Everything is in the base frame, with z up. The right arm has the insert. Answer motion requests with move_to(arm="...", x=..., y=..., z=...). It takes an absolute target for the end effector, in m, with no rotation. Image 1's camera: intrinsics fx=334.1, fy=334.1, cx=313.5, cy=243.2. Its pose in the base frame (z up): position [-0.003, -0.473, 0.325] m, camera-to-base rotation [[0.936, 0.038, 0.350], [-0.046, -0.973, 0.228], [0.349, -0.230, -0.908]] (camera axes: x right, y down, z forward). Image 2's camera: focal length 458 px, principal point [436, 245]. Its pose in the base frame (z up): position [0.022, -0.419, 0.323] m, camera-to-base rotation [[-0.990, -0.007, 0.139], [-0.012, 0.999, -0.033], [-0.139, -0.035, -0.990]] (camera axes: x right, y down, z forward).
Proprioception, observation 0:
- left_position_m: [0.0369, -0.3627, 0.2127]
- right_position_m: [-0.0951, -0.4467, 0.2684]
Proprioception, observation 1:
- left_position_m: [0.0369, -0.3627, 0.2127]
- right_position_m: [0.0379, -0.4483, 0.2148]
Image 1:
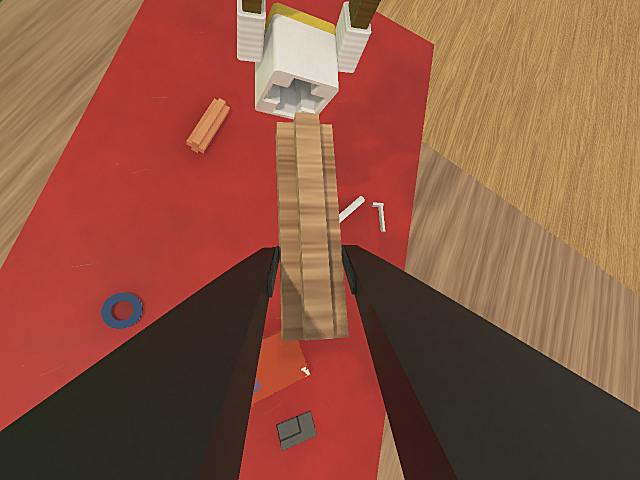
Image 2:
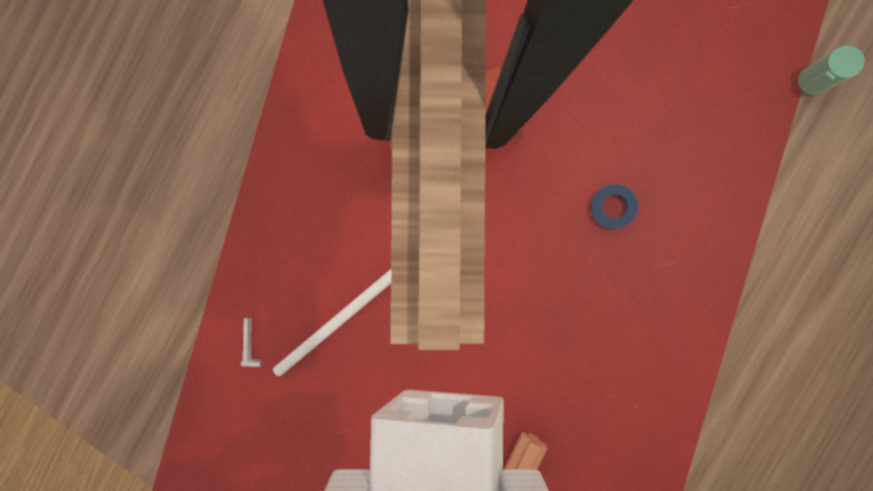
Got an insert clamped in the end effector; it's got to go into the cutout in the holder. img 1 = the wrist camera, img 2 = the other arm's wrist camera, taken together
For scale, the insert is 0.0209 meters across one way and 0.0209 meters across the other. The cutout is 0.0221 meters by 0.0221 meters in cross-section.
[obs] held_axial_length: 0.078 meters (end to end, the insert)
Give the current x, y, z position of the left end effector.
[0.0369, -0.3627, 0.2127]

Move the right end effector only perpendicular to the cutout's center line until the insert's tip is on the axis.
move_to(arm="right", x=0.0370, y=-0.4481, z=0.2085)

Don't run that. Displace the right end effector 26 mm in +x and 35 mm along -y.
move_to(arm="right", x=0.0639, y=-0.4833, z=0.2148)
